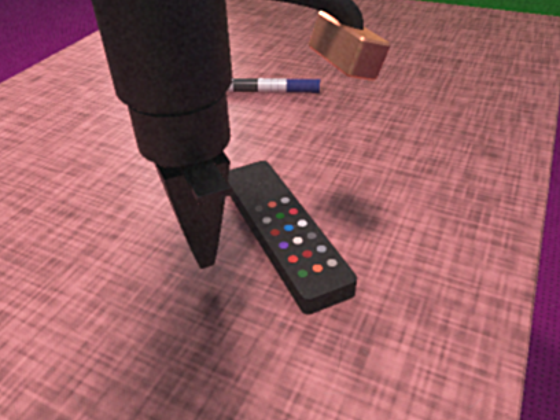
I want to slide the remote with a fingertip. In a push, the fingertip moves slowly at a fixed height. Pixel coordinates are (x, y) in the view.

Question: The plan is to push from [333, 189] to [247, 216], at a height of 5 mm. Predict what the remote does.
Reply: It slides, and turns counterclockwise by about 30° (seen from above).
